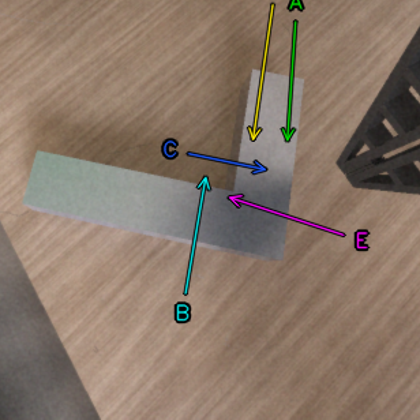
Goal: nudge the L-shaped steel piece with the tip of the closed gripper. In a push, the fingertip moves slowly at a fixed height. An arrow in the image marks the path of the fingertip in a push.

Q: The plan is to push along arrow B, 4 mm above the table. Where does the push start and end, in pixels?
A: From [185, 293] to [205, 177]

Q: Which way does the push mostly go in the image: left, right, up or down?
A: up

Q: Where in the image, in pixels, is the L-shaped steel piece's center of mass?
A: [193, 183]

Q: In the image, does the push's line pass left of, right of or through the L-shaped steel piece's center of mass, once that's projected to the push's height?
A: Right of it

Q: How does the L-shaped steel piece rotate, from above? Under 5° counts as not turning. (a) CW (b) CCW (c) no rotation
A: b
